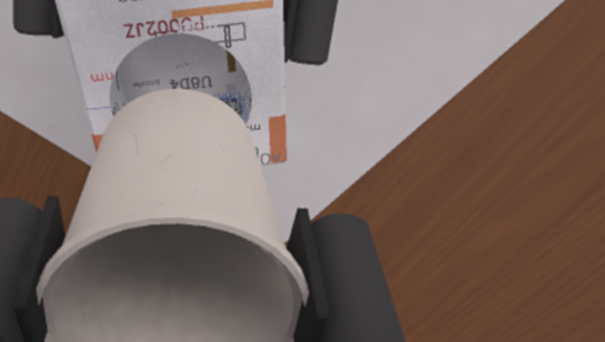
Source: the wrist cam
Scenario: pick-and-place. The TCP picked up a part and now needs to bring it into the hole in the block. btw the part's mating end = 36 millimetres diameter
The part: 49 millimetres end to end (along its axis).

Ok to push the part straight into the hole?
Yes. It's lined up and straight, so slide it straight in.
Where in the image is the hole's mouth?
[181, 103]
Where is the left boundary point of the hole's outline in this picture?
[109, 97]
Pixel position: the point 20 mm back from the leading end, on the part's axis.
[176, 212]
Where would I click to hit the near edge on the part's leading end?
[182, 89]
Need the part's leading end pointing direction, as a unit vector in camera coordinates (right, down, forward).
[-0.04, -0.56, 0.83]
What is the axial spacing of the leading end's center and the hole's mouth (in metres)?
0.028
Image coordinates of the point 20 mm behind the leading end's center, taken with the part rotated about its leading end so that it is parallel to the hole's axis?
[174, 212]
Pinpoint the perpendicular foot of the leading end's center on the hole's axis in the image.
[177, 155]
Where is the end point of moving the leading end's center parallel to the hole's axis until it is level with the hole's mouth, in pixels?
[181, 106]
